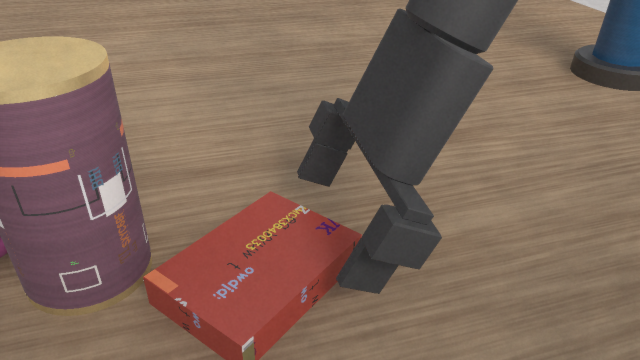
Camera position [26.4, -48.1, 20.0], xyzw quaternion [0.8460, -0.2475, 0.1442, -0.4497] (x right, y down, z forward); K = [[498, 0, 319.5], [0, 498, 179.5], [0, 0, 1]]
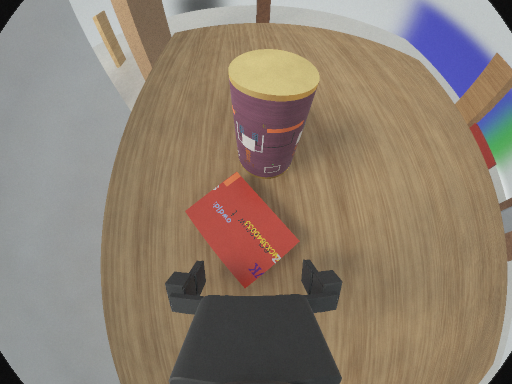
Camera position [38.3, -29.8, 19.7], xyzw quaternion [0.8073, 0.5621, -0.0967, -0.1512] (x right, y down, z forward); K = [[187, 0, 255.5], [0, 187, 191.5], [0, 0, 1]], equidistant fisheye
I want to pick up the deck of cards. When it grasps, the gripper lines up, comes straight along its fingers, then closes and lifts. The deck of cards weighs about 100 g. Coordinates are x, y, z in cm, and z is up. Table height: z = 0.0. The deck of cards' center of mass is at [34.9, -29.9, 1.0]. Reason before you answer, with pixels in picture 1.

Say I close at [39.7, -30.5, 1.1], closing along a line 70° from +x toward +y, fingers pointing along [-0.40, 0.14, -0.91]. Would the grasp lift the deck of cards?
Open fingertips: [318, 197] and [360, 299]
Their height above the table: 1.1 cm
Way in: clear.
The fingers overlap it by 1.3 cm from their tips.
They meet a corner or a slope.
That's too steep for friction to hold.
Answer: No.
